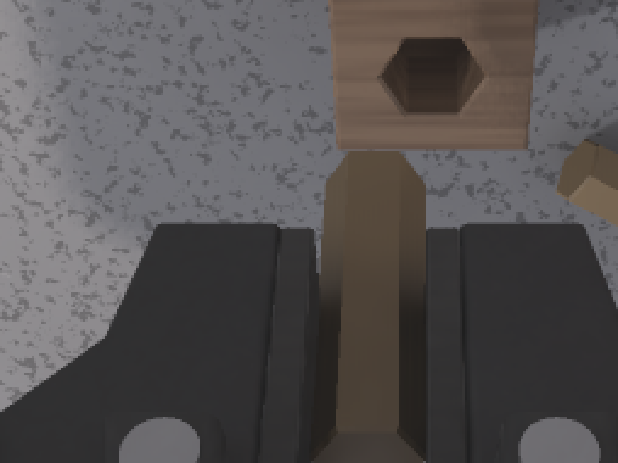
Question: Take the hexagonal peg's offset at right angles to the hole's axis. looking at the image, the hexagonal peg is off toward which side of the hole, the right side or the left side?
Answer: the left side

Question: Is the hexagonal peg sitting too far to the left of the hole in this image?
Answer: Yes

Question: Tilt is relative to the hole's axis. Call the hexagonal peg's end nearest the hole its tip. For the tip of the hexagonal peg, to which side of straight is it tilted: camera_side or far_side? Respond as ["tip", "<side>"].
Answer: ["tip", "camera_side"]
